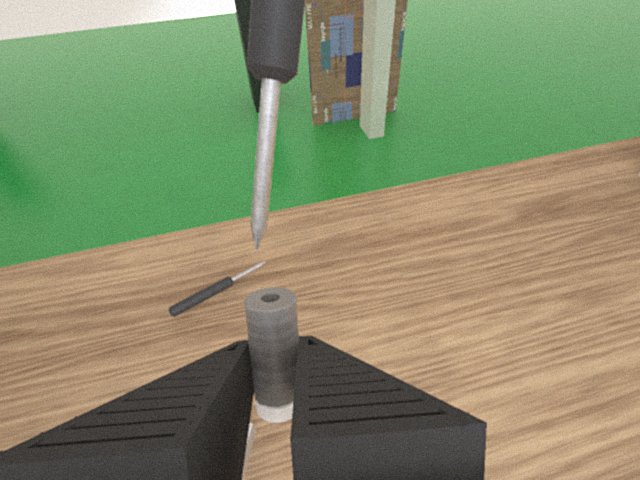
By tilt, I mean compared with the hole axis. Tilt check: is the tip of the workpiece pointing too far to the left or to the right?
left

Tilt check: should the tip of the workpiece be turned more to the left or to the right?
right

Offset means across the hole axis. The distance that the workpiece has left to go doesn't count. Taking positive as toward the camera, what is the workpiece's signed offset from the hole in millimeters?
-2.4 mm

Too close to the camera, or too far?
Too far.

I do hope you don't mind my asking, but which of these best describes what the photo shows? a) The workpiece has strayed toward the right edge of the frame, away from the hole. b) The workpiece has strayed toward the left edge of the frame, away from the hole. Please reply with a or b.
b
